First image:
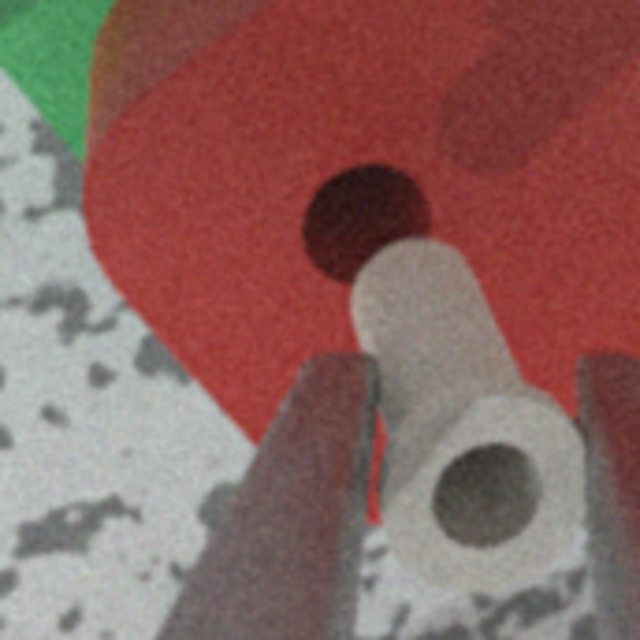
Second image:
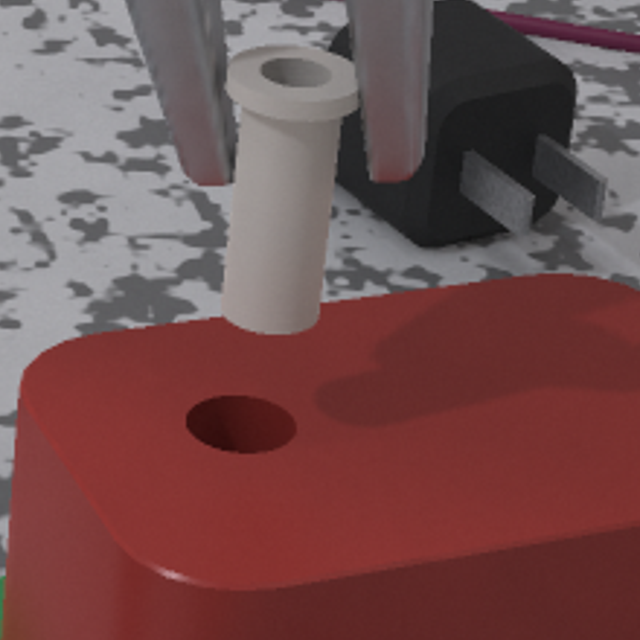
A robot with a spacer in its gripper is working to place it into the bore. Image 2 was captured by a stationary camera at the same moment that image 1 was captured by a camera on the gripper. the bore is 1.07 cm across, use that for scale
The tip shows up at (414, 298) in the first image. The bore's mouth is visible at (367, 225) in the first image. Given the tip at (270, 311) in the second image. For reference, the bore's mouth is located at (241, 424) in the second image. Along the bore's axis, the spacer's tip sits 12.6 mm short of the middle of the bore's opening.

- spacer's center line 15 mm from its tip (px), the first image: (454, 407)
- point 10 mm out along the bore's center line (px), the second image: (250, 333)
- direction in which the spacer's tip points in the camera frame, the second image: [-0.12, 0.92, 0.38]
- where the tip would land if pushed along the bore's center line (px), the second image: (258, 426)
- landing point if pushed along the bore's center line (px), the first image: (387, 222)
